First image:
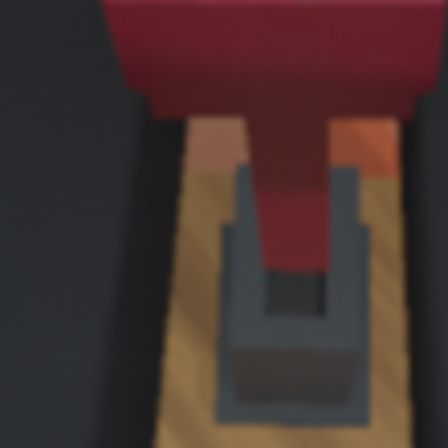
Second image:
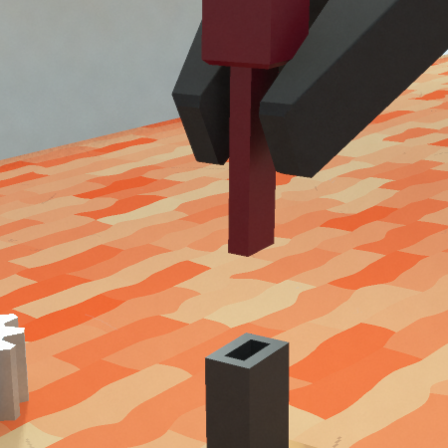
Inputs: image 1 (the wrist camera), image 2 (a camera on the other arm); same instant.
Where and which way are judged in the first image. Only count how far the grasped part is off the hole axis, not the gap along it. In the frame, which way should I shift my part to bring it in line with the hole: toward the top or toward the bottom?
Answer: top
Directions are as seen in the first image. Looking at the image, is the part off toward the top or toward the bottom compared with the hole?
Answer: It's off toward the bottom of the image.
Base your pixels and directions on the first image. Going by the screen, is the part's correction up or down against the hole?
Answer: The correction is up on the screen.
